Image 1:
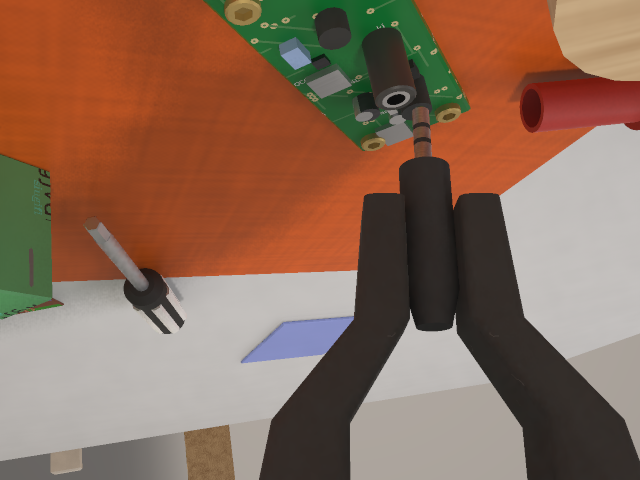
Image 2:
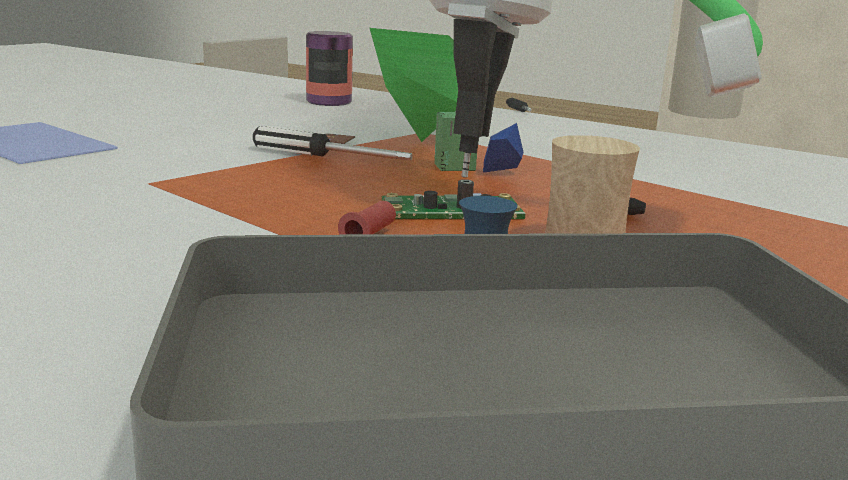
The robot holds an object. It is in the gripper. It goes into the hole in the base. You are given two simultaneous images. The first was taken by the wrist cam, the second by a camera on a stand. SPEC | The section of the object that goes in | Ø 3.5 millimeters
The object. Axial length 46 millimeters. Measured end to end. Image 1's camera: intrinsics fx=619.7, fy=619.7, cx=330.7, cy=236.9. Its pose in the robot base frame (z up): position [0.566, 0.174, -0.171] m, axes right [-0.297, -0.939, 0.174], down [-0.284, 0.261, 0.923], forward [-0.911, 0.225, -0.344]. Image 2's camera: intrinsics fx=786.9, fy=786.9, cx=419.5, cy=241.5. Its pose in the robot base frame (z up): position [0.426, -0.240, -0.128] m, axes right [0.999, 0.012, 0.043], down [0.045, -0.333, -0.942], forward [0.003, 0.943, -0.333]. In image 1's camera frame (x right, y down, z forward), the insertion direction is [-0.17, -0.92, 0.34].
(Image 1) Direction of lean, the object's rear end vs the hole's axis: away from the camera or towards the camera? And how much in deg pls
towards, 4 degrees
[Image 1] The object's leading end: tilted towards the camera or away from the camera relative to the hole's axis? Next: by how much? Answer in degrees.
away, 4 degrees
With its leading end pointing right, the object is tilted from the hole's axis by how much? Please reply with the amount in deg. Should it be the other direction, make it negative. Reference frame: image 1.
+9
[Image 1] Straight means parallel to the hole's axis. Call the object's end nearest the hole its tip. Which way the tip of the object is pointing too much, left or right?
It points too much to the right.
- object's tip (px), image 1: (420, 109)
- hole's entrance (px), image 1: (396, 99)
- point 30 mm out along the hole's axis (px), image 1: (428, 231)
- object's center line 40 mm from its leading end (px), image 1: (432, 294)
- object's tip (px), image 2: (464, 177)
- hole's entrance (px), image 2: (466, 181)
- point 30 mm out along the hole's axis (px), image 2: (469, 127)
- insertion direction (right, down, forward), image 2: [-0.04, 0.94, 0.33]
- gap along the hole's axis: 3.3 mm
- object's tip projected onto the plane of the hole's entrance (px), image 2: (464, 183)
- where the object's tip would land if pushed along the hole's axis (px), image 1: (416, 96)
